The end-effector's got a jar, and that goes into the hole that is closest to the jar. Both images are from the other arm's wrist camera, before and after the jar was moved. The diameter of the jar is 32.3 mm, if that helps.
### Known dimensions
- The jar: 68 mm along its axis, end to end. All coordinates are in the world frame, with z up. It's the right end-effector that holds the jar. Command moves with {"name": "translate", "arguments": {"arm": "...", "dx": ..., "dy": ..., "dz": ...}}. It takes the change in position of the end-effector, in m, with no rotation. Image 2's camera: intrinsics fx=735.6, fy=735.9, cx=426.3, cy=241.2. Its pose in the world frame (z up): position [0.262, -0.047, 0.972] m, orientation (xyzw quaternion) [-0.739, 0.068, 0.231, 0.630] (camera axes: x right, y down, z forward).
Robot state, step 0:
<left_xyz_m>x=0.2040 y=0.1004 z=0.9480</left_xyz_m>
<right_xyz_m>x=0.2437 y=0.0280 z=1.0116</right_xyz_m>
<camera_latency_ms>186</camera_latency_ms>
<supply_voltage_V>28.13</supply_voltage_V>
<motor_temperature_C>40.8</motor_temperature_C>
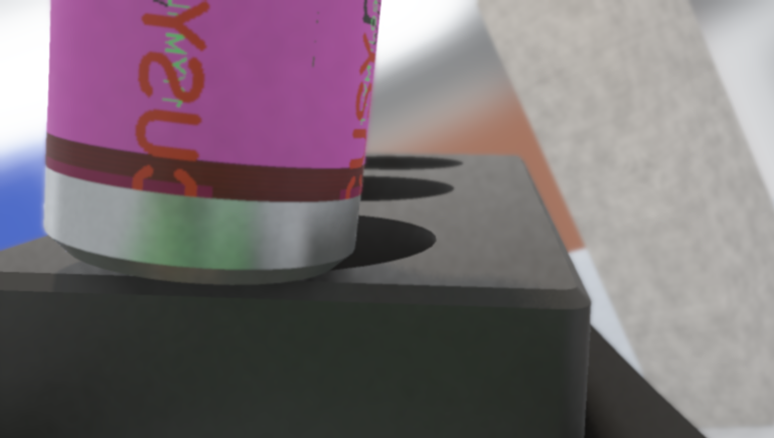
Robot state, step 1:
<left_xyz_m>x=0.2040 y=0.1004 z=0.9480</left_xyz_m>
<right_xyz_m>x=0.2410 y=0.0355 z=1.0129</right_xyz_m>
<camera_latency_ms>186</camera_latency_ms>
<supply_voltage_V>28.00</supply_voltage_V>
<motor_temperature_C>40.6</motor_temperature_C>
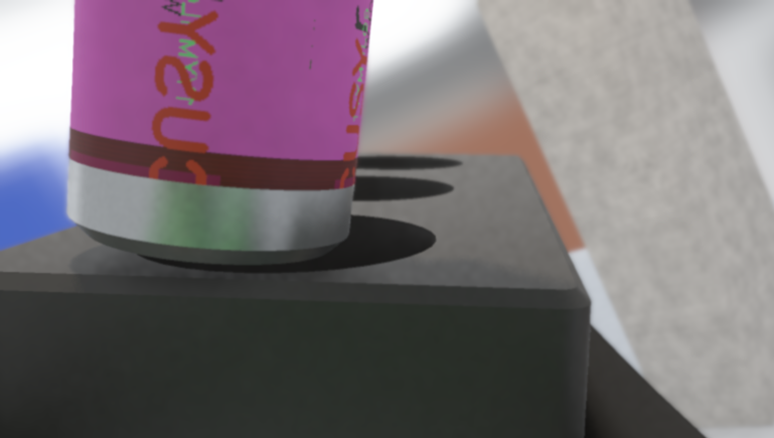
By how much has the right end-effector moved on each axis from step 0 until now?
x=-0.0027 y=0.0075 z=0.0013
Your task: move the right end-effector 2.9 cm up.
{"name": "translate", "arguments": {"arm": "right", "dx": 0.0000, "dy": 0.0000, "dz": 0.0290}}
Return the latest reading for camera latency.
186 ms
